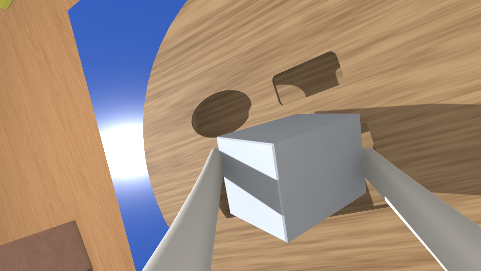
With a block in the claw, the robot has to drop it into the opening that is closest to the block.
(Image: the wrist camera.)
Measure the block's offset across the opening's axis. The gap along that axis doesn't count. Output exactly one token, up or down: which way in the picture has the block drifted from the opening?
up
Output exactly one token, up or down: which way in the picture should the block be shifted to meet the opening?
down
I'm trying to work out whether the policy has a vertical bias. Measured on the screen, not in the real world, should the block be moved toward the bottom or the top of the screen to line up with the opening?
Bottom
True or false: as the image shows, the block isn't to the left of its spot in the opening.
False
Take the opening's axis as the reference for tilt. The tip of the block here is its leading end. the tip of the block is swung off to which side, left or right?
right
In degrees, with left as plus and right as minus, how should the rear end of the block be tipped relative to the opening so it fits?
-26.9°
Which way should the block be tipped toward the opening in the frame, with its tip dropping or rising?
dropping
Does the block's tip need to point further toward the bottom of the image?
Yes
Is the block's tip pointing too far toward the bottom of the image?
No
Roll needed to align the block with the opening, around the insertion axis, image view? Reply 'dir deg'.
ccw 16.3
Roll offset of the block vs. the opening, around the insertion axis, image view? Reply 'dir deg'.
cw 16.3
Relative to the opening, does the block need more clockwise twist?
No.
